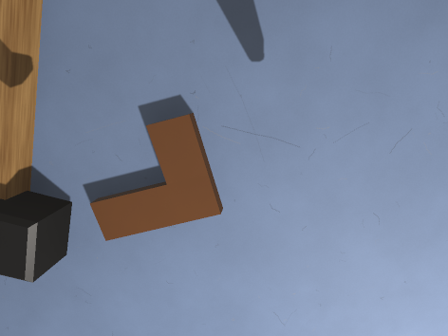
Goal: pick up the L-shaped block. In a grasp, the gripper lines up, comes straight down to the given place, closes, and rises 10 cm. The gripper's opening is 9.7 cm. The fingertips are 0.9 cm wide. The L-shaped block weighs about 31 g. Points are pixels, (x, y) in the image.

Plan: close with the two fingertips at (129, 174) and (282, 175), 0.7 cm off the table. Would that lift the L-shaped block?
Yes
